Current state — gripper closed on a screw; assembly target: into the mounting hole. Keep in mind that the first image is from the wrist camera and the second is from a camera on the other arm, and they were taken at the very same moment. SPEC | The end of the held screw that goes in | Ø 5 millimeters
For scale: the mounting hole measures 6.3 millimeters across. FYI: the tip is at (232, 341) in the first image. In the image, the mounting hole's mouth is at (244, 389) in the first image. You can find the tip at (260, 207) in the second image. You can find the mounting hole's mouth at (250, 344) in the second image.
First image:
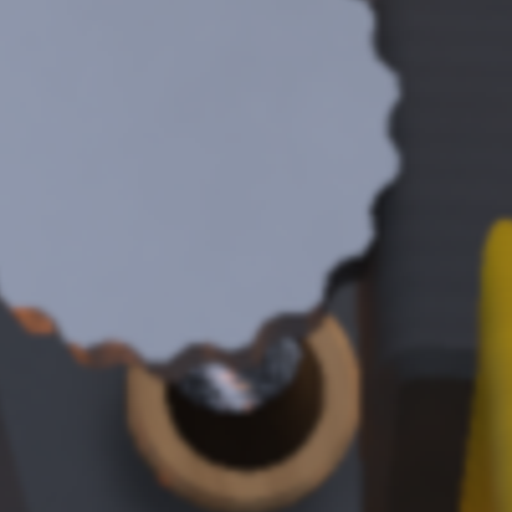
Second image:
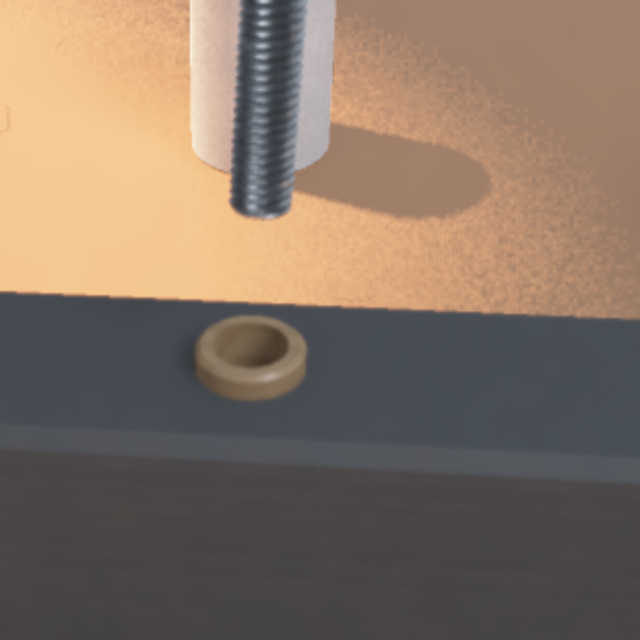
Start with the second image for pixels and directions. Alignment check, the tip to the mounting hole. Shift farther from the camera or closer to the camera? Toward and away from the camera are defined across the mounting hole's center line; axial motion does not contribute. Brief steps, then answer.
Tip at (260, 207), mounting hole at (250, 344)
Gap along the axis ≈ 12.2 mm
Pushed straight in, it lands at (258, 337)
Its miss has a component of 7.7 px farther from the camera
Scale that way ≈ 7.23 px/mm
Offset = 7.7 / 7.23 = 1.1 mm
Answer: Closer
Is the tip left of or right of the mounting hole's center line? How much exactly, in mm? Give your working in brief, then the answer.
Tip at (260, 207), mounting hole at (250, 344)
Gap along the axis ≈ 12.2 mm
Pushed straight in, it lands at (258, 337)
Its miss has a component of 7.3 px right
Scale that way ≈ 12.24 px/mm
Offset = 7.3 / 12.24 = 0.6 mm
Answer: Right, 0.6 mm
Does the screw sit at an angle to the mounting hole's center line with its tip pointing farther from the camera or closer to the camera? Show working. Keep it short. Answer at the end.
If it were straight, the screw would be seen about 59° from end-on
It's seen about 64° from end-on
Its upper end leans 64 - 59 = 5° farther from the camera, so its tip points closer to the camera
Answer: Closer
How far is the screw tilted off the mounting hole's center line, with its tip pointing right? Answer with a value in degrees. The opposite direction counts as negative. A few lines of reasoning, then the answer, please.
Tip at (260, 207)
10 mm back along its center line: (268, 81)
If it were straight, that would be at (262, 87)
The difference has a component of 6.0 px right
At about 13.72 px/mm, that's 6.0 / 13.72 = 0.4 mm
Its upper end leans asin(0.4 / 10) = 2° that way, so its tip points left
Answer: -2
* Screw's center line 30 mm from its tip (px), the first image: (181, 180)
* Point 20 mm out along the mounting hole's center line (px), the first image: (282, 315)
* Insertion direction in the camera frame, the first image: [-0.02, 0.30, 0.95]
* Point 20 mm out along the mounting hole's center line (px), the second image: (253, 122)
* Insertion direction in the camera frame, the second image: [0.03, 0.72, 0.69]
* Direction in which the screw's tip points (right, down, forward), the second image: [-0.02, 0.78, 0.62]
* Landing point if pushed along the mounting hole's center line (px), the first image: (213, 384)
